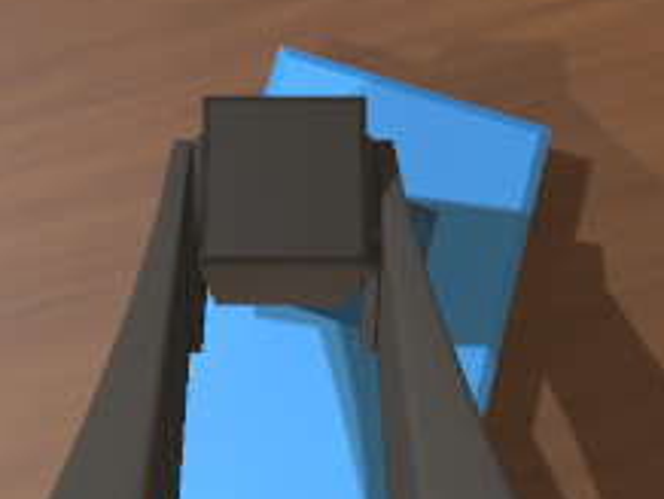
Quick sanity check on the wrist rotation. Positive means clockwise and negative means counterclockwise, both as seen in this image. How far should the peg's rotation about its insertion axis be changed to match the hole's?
18°

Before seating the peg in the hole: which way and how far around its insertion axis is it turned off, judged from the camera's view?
counterclockwise 18°

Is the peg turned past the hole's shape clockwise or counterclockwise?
counterclockwise

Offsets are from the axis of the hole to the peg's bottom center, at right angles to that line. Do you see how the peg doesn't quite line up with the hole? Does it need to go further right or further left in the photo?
It needs to go further right.

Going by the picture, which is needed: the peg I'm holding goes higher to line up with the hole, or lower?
lower

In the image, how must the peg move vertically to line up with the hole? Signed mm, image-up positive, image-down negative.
-1.0 mm

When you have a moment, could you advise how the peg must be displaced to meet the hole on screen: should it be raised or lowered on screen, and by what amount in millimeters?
Lowered, 1.0 mm
